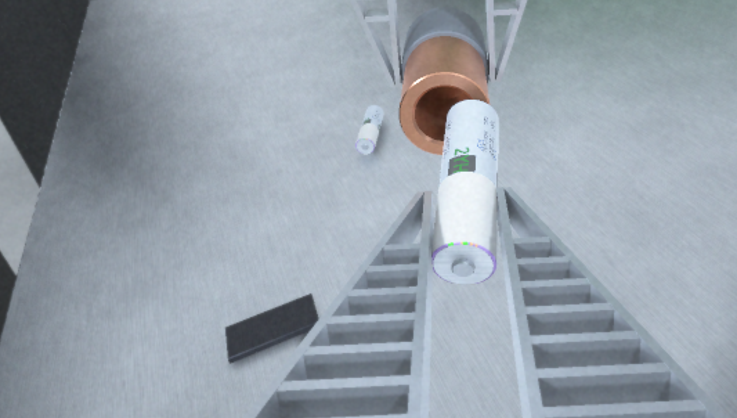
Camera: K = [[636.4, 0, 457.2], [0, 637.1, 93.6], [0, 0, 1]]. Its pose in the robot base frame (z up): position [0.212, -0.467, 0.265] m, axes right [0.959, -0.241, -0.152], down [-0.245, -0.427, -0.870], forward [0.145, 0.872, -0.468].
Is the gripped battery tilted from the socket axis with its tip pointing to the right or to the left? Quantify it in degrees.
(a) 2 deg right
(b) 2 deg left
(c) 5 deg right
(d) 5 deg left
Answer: c
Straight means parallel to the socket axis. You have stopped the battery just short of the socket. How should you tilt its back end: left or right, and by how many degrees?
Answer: Right, 5°
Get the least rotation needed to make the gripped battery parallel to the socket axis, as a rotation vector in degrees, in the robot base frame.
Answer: [-11, 3, 6]
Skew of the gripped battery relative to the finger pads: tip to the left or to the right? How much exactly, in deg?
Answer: Right, 5 deg
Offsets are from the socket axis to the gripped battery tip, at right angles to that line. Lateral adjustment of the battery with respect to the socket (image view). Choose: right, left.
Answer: Left
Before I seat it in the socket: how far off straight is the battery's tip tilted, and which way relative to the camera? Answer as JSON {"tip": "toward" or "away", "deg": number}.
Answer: {"tip": "toward", "deg": 12}
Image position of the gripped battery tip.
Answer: (472, 119)
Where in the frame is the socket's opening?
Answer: (444, 115)
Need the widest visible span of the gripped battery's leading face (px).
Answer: 52 px
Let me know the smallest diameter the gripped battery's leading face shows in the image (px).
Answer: 40 px
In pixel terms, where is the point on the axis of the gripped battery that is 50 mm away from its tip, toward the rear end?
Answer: (463, 265)
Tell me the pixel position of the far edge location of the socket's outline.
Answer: (446, 142)
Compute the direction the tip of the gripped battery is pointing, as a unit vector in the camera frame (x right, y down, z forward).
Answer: [0.06, -0.59, 0.80]
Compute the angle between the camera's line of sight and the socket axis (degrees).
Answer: 26 deg
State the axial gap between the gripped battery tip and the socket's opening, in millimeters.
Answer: 2.8 mm
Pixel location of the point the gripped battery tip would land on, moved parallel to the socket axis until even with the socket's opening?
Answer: (472, 115)
